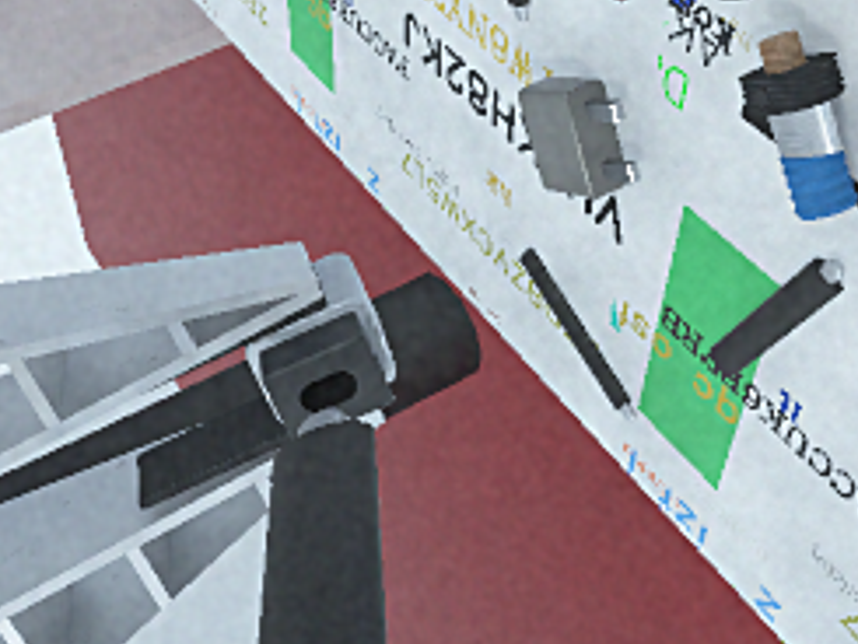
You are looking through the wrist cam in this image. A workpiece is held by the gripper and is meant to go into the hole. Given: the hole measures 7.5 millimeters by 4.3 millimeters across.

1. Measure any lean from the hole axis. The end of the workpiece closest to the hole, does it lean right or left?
It leans right.

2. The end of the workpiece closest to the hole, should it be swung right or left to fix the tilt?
It should be swung left.

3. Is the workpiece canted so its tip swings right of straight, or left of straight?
Right

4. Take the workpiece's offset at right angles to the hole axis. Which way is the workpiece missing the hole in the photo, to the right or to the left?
It's missing it to the left.

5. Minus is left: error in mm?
-1 mm
